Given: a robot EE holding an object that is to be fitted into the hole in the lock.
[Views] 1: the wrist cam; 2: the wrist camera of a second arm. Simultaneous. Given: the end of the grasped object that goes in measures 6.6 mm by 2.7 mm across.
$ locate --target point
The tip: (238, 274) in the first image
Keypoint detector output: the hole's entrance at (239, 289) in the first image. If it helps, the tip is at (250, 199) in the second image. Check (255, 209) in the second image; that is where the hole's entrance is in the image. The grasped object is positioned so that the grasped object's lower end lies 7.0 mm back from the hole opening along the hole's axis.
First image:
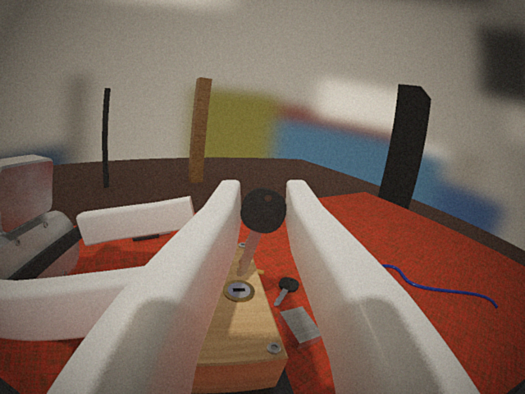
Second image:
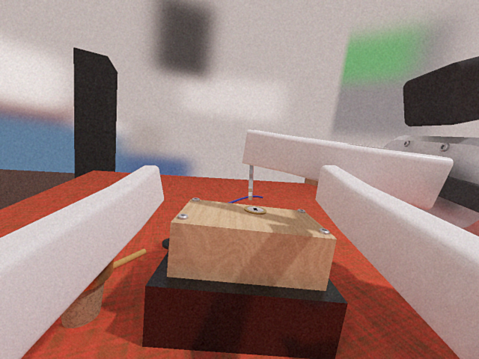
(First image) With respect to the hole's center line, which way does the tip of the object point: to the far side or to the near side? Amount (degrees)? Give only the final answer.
6° to the near side

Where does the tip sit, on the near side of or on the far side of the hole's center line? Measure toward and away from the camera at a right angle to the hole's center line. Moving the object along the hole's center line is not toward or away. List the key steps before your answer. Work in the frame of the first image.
The first image: tip at (238, 274), hole at (239, 289)
The second image: tip at (250, 199), hole at (255, 209)
Let g be the gap along the axis, d the offset away from the first image's camera, and s the offset to the right in the first image
s ≈ -0.9 mm
In the first image it looks 8.4 mm out along the axis: 0.73 g + 0.68 d = 8.4
In the second image it looks -4.9 mm across the axis (right is positive): -1.0 d + 0.04 s = -4.9
Solving: g = 7.0 mm, d = 4.9 mm
Answer: far side

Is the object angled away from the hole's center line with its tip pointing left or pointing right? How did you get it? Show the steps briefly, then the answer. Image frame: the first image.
Tip at (238, 274)
50 mm back along its center line: (270, 191)
If it were straight, that would be at (247, 189)
The difference has a component of 23.8 px right
At about 2.11 px/mm, that's 23.8 / 2.11 = 11.3 mm
Its tail end leans asin(11.3 / 50) = 13° that way, so its tip points left
Answer: left
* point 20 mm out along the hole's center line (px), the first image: (241, 261)
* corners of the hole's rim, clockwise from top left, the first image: (232, 288), (244, 287), (245, 291), (233, 291)
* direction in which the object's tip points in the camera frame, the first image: [-0.34, 0.92, 0.19]
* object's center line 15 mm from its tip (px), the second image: (251, 180)
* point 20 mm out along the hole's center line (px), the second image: (258, 184)
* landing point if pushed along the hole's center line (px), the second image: (249, 208)
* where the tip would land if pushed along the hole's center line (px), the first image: (238, 284)
